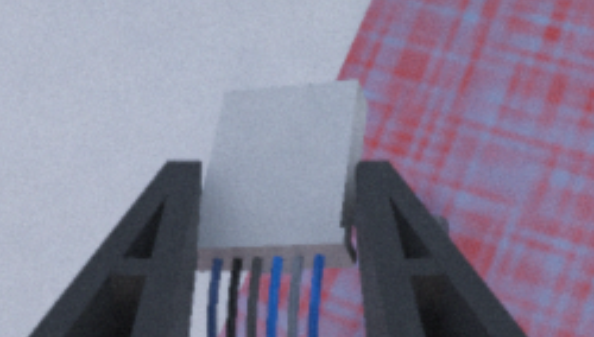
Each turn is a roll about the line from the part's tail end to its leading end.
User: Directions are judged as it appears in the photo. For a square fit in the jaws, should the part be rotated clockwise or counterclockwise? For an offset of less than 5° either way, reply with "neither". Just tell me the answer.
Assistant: clockwise
